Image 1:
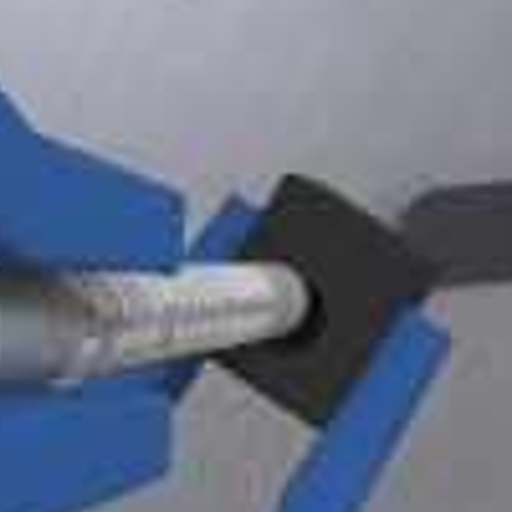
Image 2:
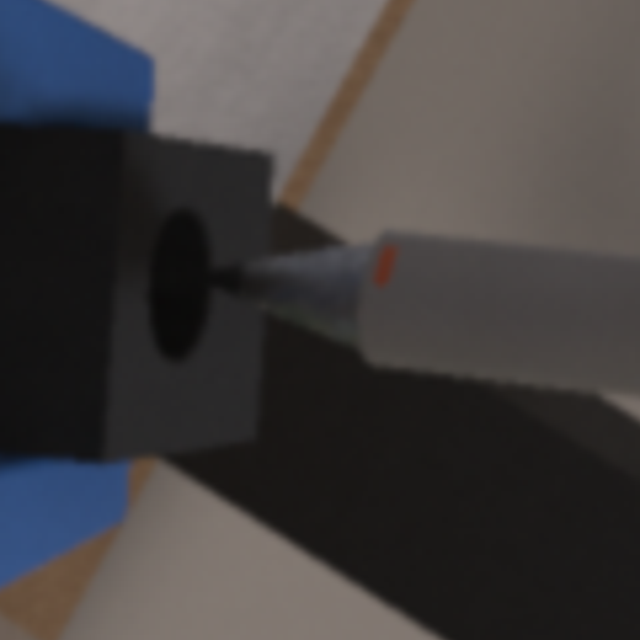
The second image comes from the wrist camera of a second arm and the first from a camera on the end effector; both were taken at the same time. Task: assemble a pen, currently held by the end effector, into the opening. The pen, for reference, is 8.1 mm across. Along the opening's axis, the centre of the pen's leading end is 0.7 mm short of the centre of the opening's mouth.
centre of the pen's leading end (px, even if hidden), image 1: (288, 298)
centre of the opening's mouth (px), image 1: (284, 314)
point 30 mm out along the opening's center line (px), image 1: (227, 315)
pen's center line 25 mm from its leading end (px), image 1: (248, 302)
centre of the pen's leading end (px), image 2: (204, 276)
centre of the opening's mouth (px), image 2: (182, 284)
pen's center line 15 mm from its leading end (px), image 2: (435, 303)
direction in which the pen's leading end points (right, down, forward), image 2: [-0.92, -0.11, 0.38]
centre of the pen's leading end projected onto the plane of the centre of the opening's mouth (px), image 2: (194, 275)
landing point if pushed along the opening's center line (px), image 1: (289, 298)

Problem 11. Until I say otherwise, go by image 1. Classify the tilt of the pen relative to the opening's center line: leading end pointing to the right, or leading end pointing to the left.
left

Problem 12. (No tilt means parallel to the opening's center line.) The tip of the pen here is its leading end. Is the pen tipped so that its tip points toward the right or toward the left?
Its tip points toward the left.

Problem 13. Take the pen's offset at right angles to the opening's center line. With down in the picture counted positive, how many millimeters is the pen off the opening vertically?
-1.9 mm

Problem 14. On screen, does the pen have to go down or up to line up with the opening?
Down

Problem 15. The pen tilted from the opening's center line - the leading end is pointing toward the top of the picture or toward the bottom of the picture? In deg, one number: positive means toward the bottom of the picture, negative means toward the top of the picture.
-1

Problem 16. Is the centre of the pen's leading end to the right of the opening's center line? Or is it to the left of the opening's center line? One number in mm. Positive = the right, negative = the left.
+0.5
